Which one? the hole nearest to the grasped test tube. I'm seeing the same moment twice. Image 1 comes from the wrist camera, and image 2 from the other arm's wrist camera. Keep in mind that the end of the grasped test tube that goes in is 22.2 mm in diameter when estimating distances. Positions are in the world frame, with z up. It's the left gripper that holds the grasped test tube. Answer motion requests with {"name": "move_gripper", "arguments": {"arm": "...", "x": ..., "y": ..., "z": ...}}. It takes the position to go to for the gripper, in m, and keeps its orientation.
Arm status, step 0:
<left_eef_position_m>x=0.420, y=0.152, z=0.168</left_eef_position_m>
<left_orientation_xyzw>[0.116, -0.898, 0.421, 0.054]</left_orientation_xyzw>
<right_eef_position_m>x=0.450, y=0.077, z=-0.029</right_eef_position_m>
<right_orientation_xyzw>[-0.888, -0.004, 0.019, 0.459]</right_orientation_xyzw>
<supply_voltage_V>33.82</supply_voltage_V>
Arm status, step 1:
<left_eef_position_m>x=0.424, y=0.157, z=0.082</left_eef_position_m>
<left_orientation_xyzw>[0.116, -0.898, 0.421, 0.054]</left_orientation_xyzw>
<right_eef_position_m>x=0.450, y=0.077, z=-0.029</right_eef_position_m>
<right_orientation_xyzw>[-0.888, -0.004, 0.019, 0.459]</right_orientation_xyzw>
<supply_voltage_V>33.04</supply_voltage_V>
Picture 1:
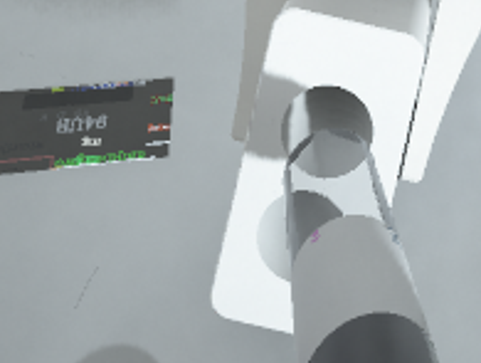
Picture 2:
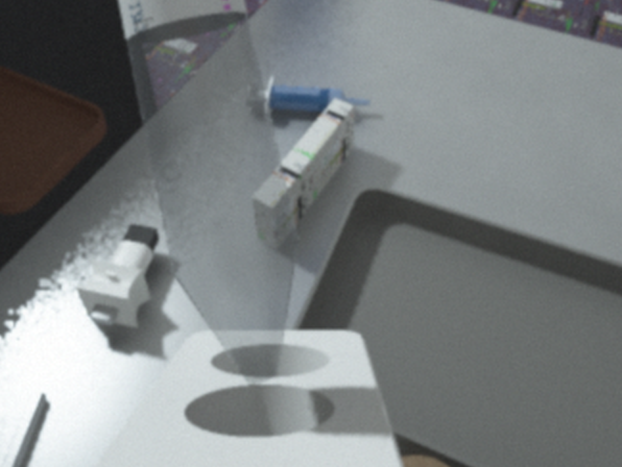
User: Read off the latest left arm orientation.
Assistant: [0.116, -0.898, 0.421, 0.054]
